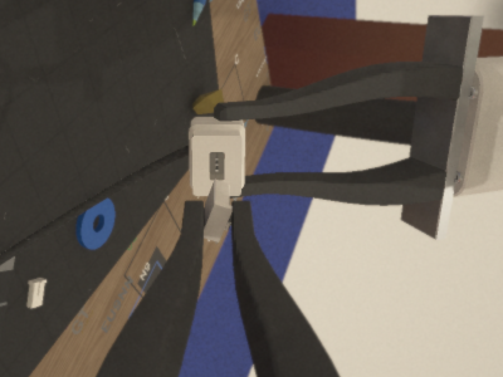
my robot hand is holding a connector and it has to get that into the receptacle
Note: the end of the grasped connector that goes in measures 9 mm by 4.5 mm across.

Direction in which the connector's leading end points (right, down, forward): [0.03, -0.45, 0.89]
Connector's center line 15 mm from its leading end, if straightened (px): (216, 213)
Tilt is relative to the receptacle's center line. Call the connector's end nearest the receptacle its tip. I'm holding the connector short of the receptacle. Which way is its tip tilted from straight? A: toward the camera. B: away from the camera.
A
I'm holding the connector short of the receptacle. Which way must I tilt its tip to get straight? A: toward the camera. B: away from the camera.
B
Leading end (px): (216, 194)
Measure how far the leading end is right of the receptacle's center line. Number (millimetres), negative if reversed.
0.0
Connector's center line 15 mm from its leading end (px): (216, 219)
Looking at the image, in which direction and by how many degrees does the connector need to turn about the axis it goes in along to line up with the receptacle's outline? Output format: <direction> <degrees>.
counterclockwise 20
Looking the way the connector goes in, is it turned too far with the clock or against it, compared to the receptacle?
With it
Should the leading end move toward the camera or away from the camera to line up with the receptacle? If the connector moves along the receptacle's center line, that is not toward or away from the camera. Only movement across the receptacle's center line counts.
Toward
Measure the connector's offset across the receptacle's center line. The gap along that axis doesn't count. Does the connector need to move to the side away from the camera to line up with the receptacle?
No
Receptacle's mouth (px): (217, 166)
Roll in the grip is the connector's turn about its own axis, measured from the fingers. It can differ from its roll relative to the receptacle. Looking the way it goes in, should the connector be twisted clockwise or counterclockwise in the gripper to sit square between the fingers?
It should be twisted counterclockwise in the gripper.
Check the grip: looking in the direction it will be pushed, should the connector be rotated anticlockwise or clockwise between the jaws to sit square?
It should be rotated anticlockwise between the jaws.
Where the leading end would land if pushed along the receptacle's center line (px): (216, 171)
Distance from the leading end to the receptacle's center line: 1.8 mm
